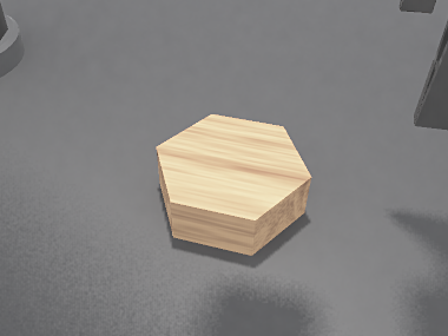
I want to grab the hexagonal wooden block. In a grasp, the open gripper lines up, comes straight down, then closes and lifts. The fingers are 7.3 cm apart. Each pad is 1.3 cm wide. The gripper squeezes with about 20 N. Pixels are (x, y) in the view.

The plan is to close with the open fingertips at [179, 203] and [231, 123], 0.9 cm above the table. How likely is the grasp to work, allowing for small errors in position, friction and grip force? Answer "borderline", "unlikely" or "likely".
unlikely
